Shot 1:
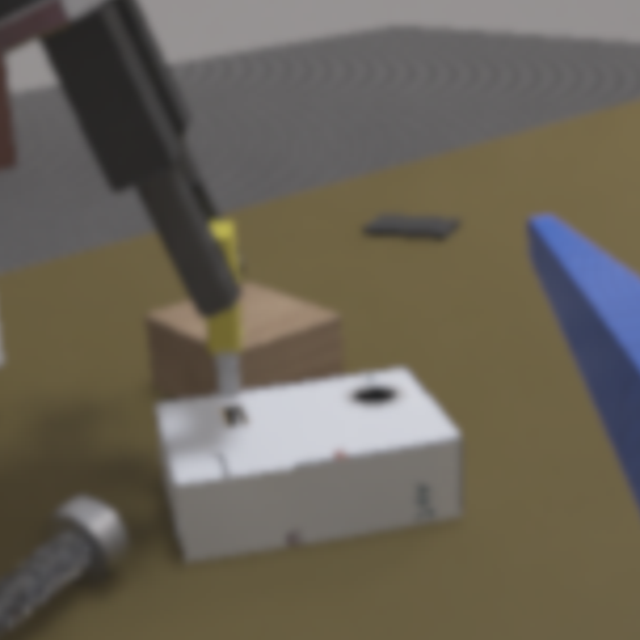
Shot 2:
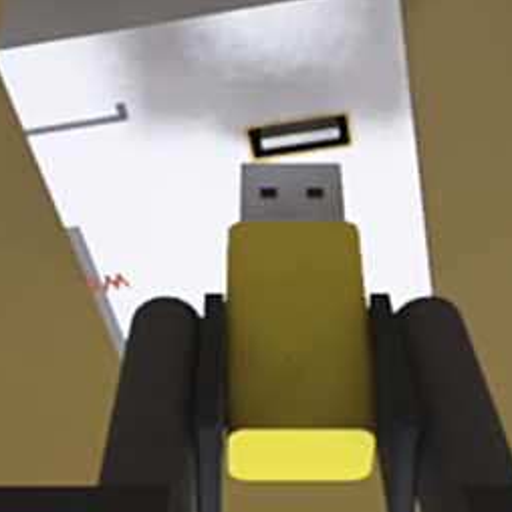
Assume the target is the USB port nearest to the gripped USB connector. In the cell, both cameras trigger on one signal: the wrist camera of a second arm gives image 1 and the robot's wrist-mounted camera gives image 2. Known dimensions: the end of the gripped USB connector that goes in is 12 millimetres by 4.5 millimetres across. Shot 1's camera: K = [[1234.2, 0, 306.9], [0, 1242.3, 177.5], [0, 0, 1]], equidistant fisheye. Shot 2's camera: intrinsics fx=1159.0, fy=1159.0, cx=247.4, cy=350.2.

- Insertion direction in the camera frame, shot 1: [0.06, 0.97, 0.23]
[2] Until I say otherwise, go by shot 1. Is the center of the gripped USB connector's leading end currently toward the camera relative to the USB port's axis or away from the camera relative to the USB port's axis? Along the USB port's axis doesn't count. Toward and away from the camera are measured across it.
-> Toward
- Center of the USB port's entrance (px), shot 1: (234, 415)
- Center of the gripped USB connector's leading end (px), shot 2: (290, 176)
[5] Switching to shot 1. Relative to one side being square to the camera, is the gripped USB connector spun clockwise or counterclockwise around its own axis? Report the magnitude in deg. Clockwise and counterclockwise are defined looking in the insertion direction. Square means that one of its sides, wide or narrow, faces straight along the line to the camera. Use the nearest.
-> Unclear from this view: probably between 23° clockwise and 18° counterclockwise. I'd look again from closer, or from another side.
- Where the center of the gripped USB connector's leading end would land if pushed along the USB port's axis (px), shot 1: (232, 418)
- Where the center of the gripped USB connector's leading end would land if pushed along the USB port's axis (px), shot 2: (288, 133)
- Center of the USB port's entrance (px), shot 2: (299, 136)
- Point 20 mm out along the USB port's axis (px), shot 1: (228, 342)
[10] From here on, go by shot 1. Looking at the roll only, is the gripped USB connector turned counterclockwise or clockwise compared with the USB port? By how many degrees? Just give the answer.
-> 11° clockwise
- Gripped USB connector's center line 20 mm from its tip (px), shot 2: (294, 296)
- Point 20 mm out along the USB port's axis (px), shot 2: (304, 247)
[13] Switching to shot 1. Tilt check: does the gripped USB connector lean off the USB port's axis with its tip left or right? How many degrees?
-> 0°
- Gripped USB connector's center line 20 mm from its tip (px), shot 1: (223, 313)
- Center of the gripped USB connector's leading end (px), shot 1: (230, 388)
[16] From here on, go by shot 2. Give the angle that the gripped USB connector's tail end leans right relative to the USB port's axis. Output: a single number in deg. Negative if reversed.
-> 0
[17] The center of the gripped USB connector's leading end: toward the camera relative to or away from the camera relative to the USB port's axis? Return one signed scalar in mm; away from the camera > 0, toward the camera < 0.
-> -0.5
